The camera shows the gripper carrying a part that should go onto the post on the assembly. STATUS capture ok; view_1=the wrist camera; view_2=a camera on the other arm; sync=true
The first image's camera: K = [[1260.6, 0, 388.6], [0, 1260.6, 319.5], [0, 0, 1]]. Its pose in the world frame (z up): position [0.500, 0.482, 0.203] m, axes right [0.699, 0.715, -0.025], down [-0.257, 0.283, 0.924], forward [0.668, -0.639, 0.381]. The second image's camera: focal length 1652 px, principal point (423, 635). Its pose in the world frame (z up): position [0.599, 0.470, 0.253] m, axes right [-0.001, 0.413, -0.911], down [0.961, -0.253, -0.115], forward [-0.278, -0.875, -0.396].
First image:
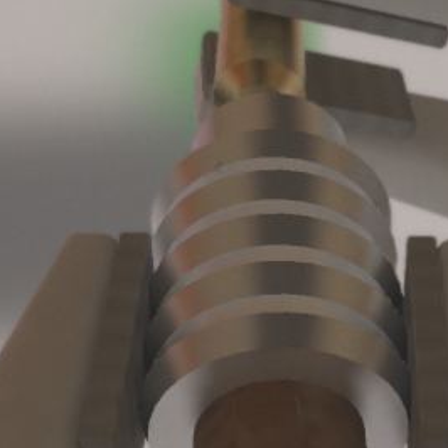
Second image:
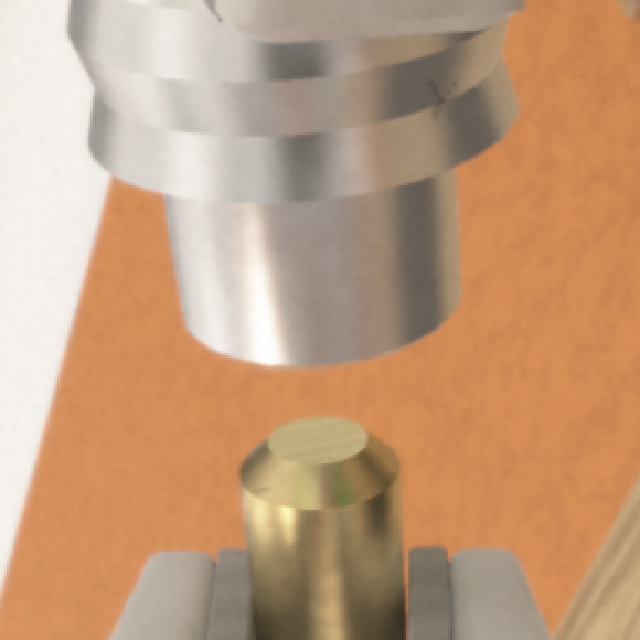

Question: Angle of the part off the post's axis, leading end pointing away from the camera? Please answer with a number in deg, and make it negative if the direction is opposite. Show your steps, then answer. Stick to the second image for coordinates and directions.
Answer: If it were straight, the part would be seen about 66° from end-on
It's seen about 64° from end-on
Its tail end leans 66 - 64 = 2° nearer to the camera, so its leading end points further from the camera
Answer: 2

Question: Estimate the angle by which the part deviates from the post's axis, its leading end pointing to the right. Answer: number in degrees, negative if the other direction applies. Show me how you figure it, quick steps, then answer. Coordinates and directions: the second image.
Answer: Leading end at (322, 303)
10 mm back along its center line: (299, 82)
If it were straight, that would be at (308, 78)
The difference has a component of 8.6 px to the left
At about 24.26 px/mm, that's 8.6 / 24.26 = 0.4 mm
Its tail end leans asin(0.4 / 10) = 2° that way, so its leading end points to the right
Answer: 2

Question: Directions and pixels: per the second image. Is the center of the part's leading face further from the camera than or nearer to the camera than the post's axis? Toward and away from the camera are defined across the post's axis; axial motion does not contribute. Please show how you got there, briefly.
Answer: The second image: leading end at (322, 303), post at (318, 439)
The first image: leading end at (270, 155), post at (259, 109)
Let g be the gap along the axis, d the offset away from the second image's camera, and s the offset to the right in the second image
s ≈ 0.6 mm
In the second image it looks 6.0 mm out along the axis: 0.88 g + 0.48 d = 6.0
In the first image it looks 1.0 mm across the axis (right is positive): -0.99 d + 0.15 s = 1.0
Solving: g = 7.3 mm, d = -0.9 mm
Answer: nearer
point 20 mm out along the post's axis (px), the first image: (255, 261)
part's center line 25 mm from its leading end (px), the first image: (278, 388)
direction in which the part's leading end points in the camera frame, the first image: [-0.09, -0.71, 0.70]
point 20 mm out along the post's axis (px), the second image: (287, 7)
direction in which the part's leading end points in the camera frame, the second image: [0.06, 0.79, 0.61]
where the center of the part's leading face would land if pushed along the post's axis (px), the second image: (332, 448)
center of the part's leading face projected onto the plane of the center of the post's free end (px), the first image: (271, 104)
